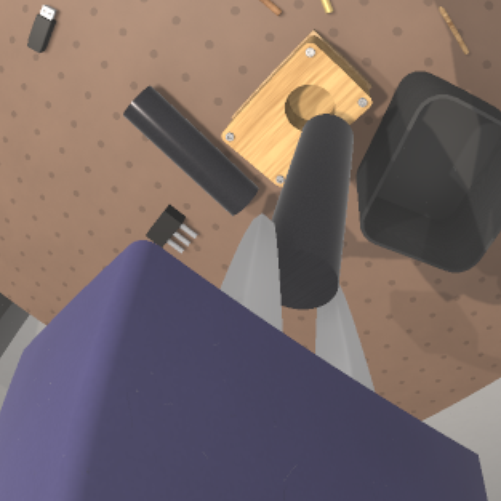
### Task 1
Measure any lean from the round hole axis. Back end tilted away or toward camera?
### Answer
away
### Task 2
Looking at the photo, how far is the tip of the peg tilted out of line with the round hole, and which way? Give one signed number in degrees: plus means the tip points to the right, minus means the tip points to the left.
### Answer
3.4°
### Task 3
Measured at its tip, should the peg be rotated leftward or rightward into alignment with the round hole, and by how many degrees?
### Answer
Leftward, 3.4°
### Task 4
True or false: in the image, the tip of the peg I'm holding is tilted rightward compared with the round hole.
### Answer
True
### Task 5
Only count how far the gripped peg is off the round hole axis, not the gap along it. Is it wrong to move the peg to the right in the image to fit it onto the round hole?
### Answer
Yes
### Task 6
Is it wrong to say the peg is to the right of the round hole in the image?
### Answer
No
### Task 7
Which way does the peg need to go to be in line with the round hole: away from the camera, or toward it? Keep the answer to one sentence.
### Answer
It needs to go toward the camera.
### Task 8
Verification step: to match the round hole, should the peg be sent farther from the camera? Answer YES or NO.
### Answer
NO
